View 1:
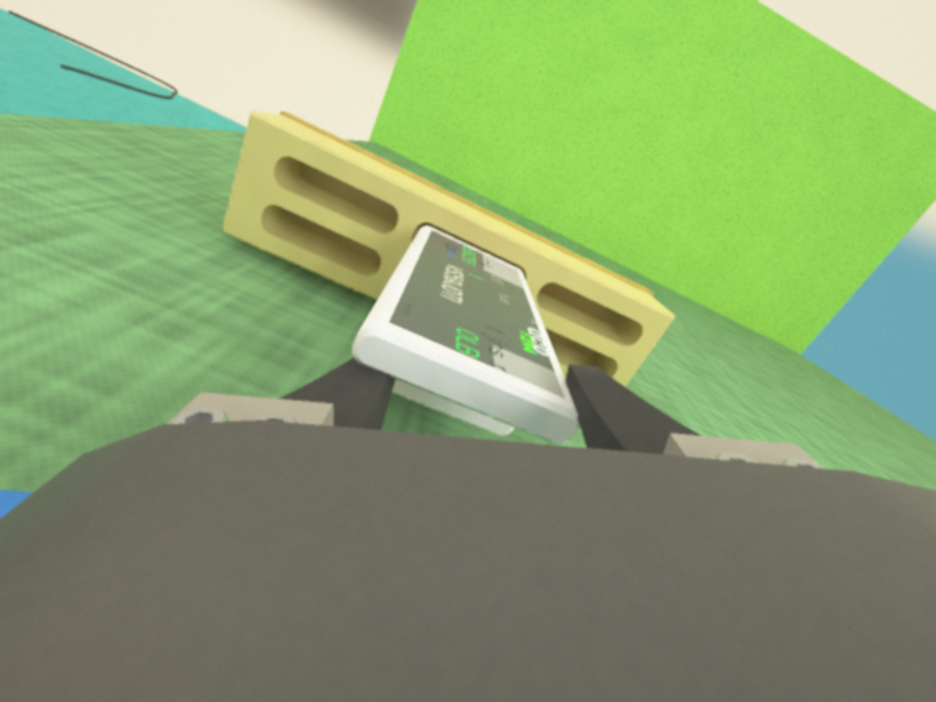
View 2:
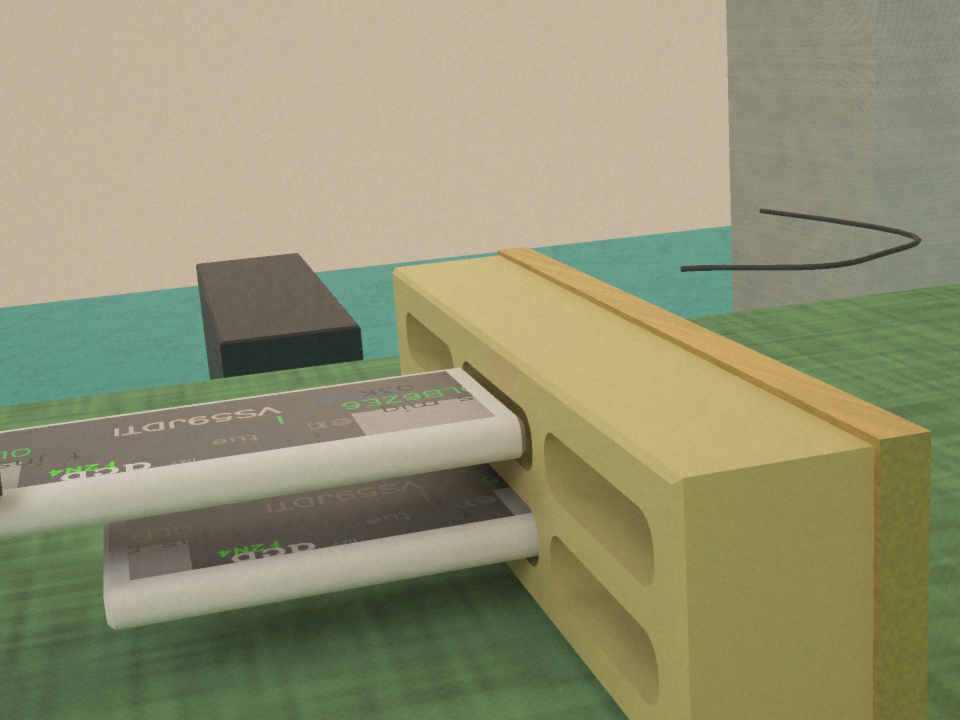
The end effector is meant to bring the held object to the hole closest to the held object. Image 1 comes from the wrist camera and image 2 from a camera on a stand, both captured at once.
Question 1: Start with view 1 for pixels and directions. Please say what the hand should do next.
It's lined up and straight, so slide it straight in.

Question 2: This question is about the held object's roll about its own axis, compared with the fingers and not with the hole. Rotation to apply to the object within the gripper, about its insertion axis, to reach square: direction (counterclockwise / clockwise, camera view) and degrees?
counterclockwise, 20°

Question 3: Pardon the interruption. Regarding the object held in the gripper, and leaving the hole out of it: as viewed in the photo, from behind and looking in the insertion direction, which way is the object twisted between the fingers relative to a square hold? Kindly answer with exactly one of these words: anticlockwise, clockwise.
clockwise

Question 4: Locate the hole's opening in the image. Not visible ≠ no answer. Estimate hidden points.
x=469, y=258

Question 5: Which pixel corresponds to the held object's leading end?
x=470, y=256

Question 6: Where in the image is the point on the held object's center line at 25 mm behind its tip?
x=470, y=272

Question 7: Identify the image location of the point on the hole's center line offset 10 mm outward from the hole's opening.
x=469, y=264

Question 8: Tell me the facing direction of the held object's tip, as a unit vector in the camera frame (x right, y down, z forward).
[0.02, -0.40, 0.92]

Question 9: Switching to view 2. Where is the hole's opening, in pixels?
x=494, y=412

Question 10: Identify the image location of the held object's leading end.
x=492, y=408

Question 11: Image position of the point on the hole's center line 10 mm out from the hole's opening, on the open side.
x=449, y=419

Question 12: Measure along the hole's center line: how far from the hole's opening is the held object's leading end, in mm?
0.2 mm

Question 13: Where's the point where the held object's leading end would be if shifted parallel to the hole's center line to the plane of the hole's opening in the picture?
x=494, y=408

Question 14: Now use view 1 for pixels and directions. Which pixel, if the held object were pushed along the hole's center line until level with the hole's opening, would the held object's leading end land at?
x=470, y=256

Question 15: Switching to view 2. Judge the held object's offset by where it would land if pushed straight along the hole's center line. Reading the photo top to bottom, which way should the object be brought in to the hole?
Toward the bottom

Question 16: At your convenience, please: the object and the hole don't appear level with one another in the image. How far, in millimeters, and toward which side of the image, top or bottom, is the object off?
Toward the top, 0.8 mm
